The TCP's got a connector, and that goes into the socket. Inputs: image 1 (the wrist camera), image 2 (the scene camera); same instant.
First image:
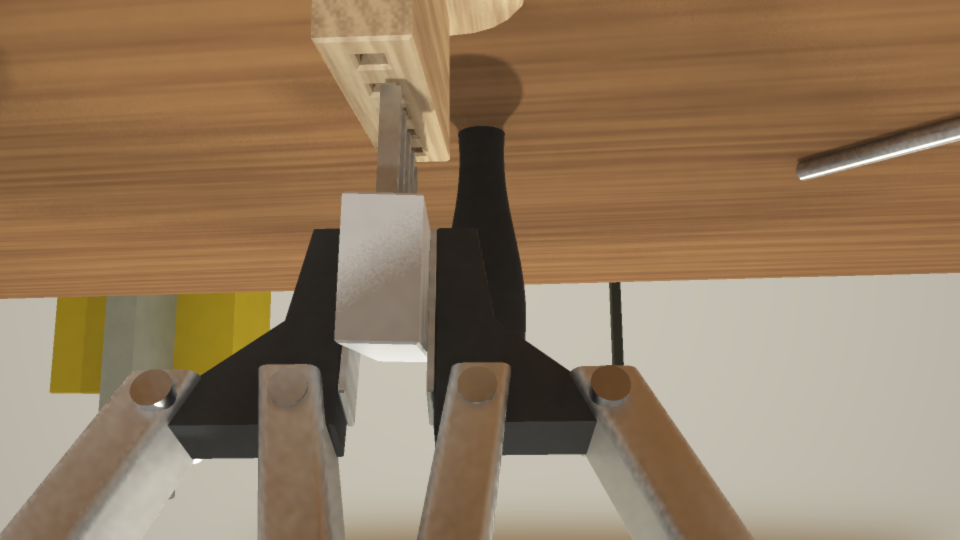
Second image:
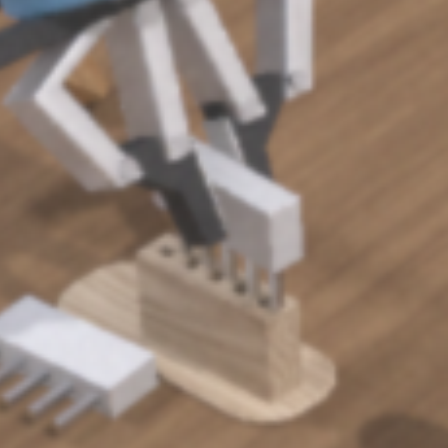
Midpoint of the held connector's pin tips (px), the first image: (402, 134)
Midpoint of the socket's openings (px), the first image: (394, 113)
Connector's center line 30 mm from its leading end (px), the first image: (393, 350)
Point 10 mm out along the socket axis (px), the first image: (393, 186)
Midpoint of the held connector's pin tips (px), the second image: (231, 278)
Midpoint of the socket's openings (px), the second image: (216, 276)
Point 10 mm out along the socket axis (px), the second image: (213, 240)
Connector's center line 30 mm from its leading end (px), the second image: (222, 172)
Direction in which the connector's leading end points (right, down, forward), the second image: [0.07, 0.76, 0.64]
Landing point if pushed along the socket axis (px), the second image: (231, 283)
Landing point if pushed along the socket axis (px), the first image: (402, 126)
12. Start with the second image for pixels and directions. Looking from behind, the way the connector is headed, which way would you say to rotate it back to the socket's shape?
Counterclockwise.
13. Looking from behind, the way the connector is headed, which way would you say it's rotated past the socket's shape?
Clockwise.
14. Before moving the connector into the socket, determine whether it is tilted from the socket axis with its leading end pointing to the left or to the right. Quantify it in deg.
Right, 1°
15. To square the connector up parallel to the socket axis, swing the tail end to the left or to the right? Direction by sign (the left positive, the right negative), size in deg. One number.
-1
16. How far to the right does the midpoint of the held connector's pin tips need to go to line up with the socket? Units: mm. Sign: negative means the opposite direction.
-4
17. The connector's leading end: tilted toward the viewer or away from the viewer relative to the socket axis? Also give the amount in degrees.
Away, 1°
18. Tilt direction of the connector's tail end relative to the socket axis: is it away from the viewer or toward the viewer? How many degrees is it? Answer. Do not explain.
Toward, 1°
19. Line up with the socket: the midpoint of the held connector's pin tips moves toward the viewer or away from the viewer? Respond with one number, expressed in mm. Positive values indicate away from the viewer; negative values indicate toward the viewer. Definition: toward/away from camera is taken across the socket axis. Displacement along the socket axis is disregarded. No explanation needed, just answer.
3
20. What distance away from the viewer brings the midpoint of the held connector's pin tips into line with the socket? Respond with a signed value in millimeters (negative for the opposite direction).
3
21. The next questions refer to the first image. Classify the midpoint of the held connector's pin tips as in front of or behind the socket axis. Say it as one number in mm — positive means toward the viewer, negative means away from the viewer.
-5
